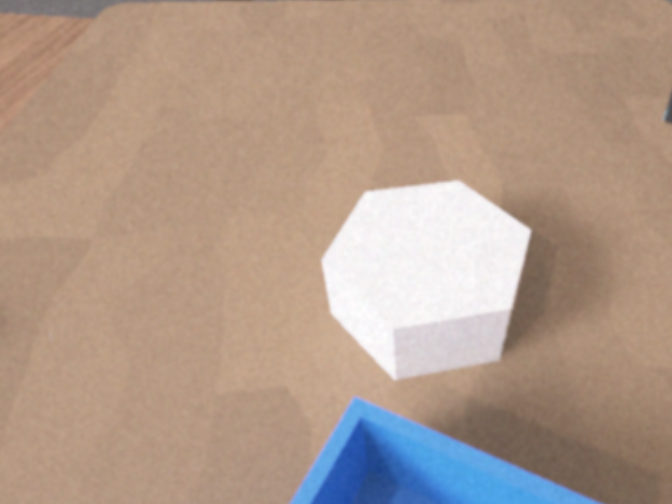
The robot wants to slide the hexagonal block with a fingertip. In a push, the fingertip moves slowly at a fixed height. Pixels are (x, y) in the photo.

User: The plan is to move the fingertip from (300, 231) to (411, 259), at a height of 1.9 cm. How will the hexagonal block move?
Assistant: It slides along with almost no turn.
